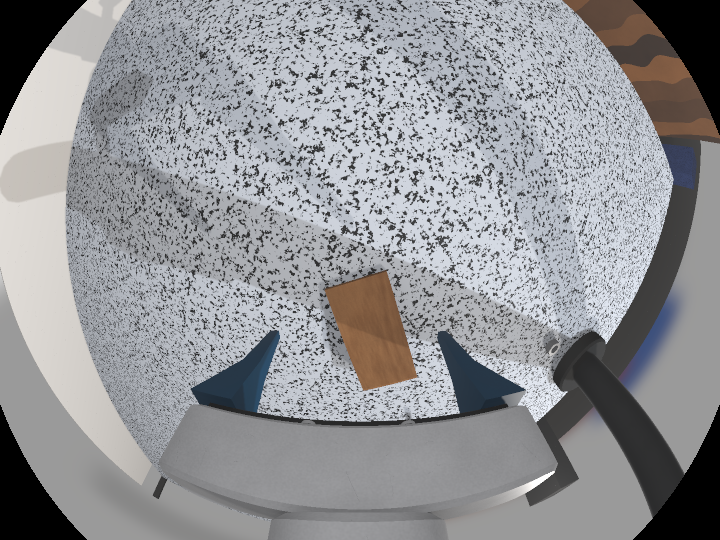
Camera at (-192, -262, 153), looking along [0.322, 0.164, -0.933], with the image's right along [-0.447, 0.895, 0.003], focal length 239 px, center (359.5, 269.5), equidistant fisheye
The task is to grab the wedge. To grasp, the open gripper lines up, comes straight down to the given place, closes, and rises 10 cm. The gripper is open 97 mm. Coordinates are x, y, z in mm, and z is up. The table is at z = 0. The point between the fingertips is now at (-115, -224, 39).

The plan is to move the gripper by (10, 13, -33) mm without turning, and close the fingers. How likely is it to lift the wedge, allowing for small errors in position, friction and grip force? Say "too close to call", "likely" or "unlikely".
likely

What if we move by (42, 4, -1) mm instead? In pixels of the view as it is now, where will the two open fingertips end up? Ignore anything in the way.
(270, 375) and (406, 378)
